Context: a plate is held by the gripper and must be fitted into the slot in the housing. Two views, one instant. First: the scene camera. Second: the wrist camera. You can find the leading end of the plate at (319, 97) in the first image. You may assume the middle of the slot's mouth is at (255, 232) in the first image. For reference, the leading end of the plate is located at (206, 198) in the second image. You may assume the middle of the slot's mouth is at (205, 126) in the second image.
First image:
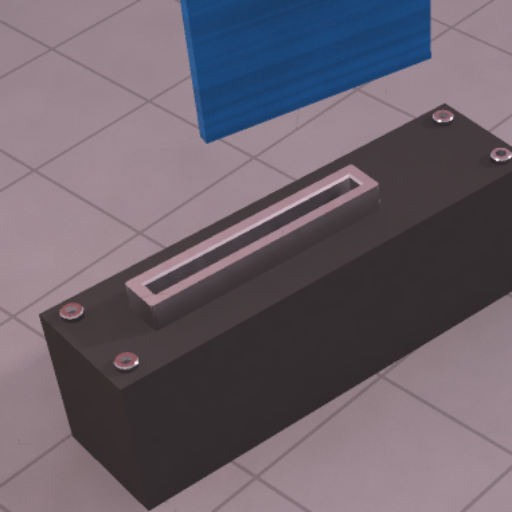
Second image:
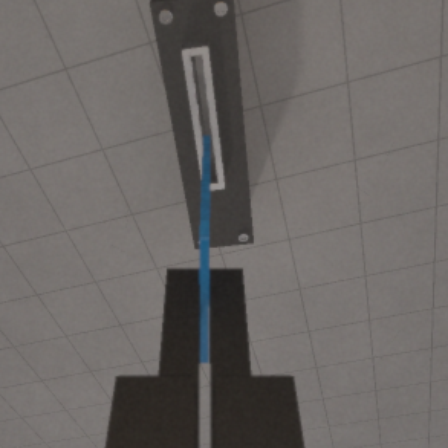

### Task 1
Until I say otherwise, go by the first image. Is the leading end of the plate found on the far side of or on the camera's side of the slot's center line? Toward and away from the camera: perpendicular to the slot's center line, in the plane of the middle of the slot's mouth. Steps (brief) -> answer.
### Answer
The first image: leading end at (319, 97), slot at (255, 232)
The second image: leading end at (206, 198), slot at (205, 126)
Let g be the gap along the axis, d the offset away from the first image's camera, and s the offset to the right in the first image
s ≈ 17.3 mm
In the first image it looks 27.7 mm out along the axis: 0.79 g + 0.62 d - 0.02 s = 27.7
In the second image it looks 0.7 mm across the axis (right is positive): 0.9 d - 0.44 s = 0.7
Solving: g = 28.3 mm, d = 9.2 mm
So: Far side
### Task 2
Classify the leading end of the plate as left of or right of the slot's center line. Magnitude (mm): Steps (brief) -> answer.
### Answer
Leading end at (319, 97), slot at (255, 232)
Gap along the axis ≈ 28.3 mm
Pushed straight in, it lands at (327, 200)
Its miss has a component of 74.6 px right
Scale that way ≈ 4.31 px/mm
Offset = 74.6 / 4.31 = 17.3 mm
So: Right, 17.3 mm
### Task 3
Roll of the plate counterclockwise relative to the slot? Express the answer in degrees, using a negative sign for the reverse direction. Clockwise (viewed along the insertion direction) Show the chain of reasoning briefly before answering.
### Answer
Across its leading end, its midline runs from (203, 141) to (427, 56)
Matched to the slot, that would run from (213, 149) to (417, 48)
So it's rolled about 8° clockwise
So: -8
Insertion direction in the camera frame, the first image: [0.01, 0.66, 0.75]
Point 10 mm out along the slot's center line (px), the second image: (205, 136)
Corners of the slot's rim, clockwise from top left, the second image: (190, 57), (201, 55), (217, 183), (209, 184)
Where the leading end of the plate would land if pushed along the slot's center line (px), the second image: (206, 166)
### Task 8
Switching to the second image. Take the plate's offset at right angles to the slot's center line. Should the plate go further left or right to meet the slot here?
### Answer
left
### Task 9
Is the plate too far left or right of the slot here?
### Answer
right
